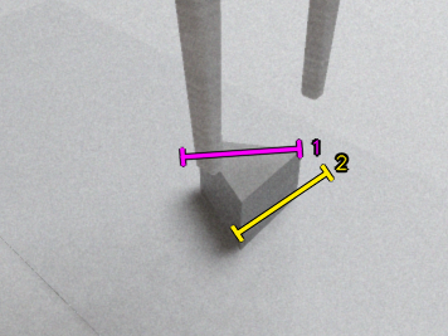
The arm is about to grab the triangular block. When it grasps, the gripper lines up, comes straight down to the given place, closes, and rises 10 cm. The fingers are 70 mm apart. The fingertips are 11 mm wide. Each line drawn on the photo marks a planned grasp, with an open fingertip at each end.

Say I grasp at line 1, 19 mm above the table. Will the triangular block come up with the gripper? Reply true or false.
false
